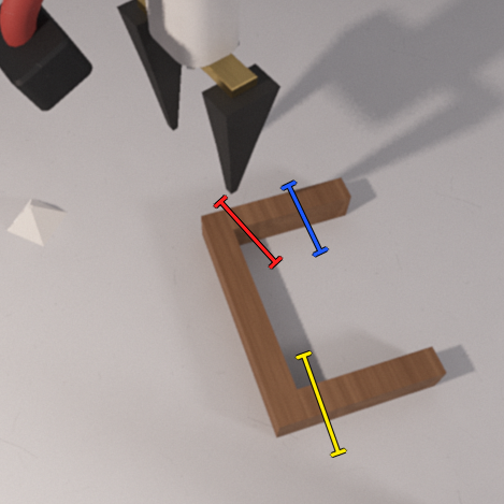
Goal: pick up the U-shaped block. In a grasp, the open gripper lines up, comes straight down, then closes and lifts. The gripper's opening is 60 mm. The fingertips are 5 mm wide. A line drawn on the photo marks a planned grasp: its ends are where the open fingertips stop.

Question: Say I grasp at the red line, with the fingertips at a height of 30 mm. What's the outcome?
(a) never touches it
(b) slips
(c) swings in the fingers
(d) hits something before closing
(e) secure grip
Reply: a
